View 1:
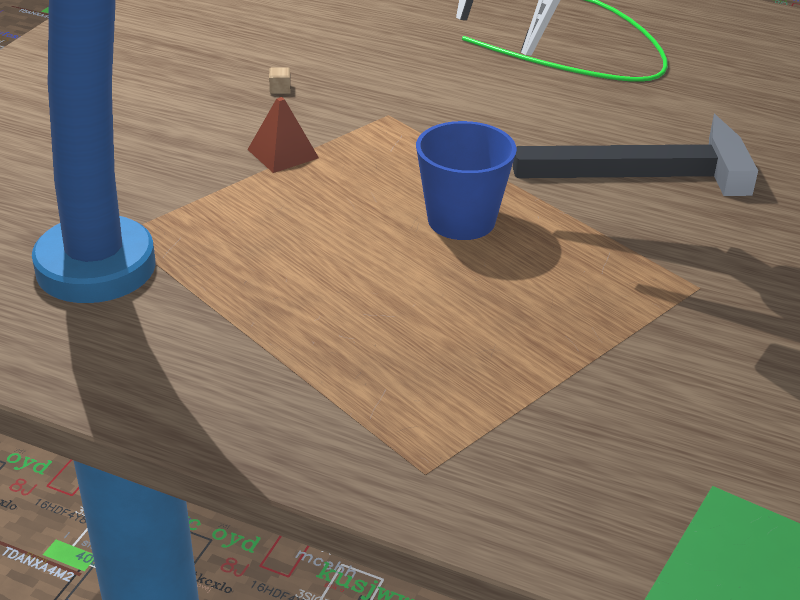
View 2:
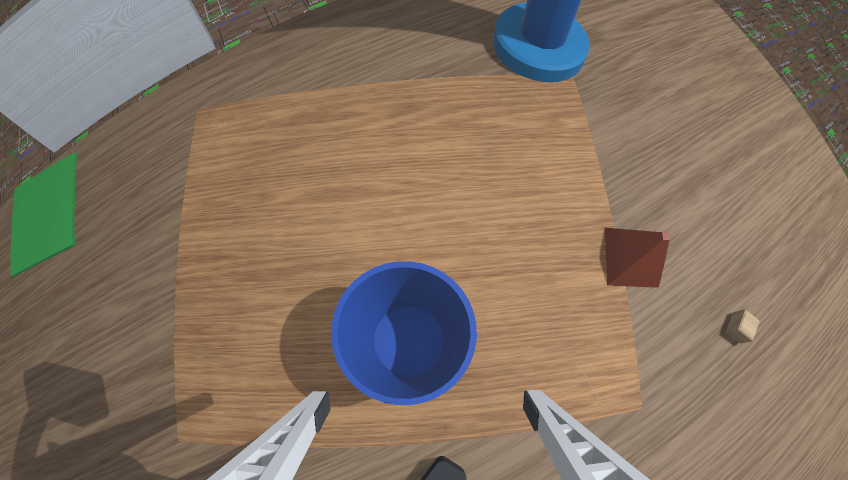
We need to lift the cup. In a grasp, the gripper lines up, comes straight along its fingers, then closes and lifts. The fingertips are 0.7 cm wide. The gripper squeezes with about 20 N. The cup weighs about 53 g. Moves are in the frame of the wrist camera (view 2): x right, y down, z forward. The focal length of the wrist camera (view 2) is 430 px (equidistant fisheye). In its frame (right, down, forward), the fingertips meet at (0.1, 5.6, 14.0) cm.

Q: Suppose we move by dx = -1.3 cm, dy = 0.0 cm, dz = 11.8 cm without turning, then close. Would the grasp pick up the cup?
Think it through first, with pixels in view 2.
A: Open fingertips: (349, 330) and (458, 330)
Their height above the table: 3.7 cm
Way in: a finger hits the cup at (335, 352).
Answer: No.

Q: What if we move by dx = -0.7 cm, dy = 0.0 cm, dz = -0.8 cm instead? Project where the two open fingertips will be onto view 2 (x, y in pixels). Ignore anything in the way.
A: (305, 407) and (507, 408)

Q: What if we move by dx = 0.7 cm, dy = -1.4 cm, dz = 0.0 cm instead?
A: (348, 363) and (544, 360)
